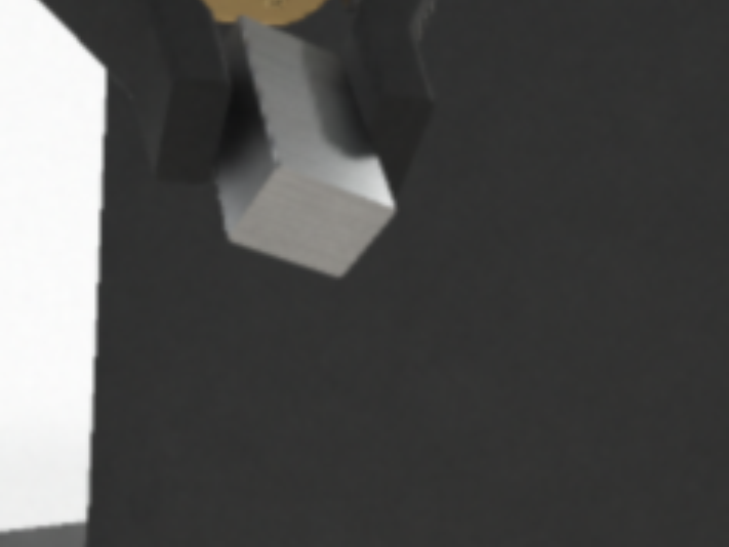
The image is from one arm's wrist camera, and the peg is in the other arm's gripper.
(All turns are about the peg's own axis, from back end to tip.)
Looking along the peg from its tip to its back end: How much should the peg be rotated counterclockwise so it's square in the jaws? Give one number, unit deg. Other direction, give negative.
18

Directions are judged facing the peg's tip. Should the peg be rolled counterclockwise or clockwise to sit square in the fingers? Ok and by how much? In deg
Counterclockwise, 18 deg

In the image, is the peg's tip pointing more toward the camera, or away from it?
Toward

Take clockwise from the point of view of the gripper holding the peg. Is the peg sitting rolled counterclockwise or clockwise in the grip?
Counterclockwise

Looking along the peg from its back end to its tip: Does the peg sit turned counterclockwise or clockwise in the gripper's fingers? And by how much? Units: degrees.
Counterclockwise, 18 deg
